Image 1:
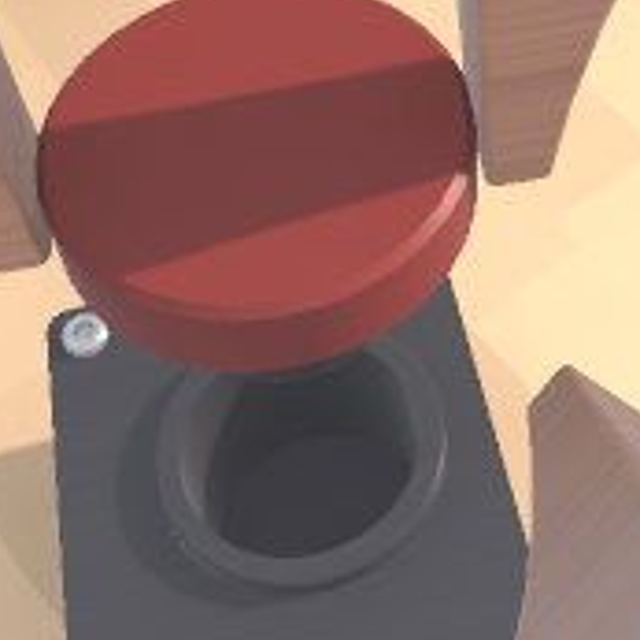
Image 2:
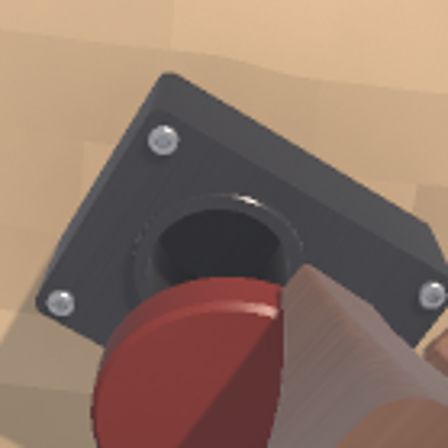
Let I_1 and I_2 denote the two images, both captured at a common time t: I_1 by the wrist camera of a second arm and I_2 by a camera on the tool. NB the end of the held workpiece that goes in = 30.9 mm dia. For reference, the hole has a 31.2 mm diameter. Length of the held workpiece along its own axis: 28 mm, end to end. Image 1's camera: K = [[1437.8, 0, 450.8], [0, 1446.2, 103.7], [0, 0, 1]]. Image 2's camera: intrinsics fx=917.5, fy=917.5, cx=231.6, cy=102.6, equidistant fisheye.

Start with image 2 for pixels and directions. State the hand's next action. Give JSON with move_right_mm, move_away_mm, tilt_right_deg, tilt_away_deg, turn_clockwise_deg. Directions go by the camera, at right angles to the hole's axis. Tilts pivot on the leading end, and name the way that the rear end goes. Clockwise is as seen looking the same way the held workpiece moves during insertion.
{"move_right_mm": -1.5, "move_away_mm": 3.4, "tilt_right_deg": -1, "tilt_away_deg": 2, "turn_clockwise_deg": 0}
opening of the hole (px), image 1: x=299, y=441
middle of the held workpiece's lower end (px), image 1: x=288, y=291
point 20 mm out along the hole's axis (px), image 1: x=274, y=360
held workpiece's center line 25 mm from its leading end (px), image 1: x=260, y=149
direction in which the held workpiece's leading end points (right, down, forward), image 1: [0.03, 0.66, 0.75]
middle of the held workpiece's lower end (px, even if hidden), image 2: x=224, y=338
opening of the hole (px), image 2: x=218, y=274
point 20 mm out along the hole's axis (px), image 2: x=217, y=320
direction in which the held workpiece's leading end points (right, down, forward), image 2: [-0.02, -0.25, 0.97]
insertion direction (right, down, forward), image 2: [0.00, -0.28, 0.96]
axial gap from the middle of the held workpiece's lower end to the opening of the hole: 32.5 mm
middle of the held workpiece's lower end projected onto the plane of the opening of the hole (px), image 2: x=225, y=261
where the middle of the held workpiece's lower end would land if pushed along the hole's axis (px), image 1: x=326, y=431
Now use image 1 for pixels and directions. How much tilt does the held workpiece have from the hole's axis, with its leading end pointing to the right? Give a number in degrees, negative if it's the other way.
-2
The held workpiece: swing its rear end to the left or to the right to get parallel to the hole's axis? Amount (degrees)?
left, 2°
